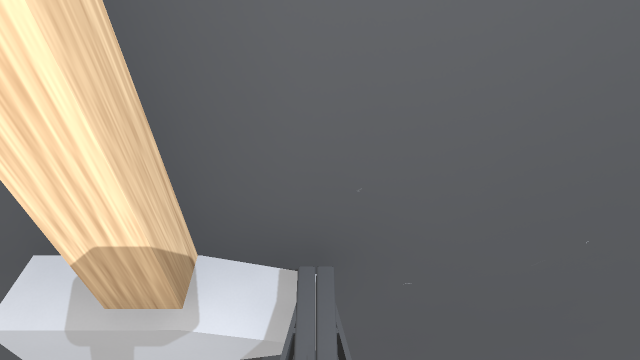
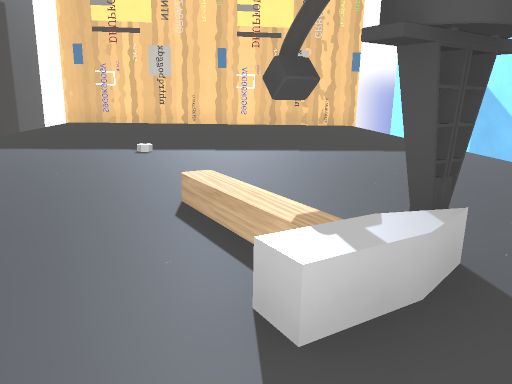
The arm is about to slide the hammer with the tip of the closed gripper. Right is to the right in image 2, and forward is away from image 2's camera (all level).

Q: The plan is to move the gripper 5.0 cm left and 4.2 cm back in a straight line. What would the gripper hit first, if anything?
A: The hammer
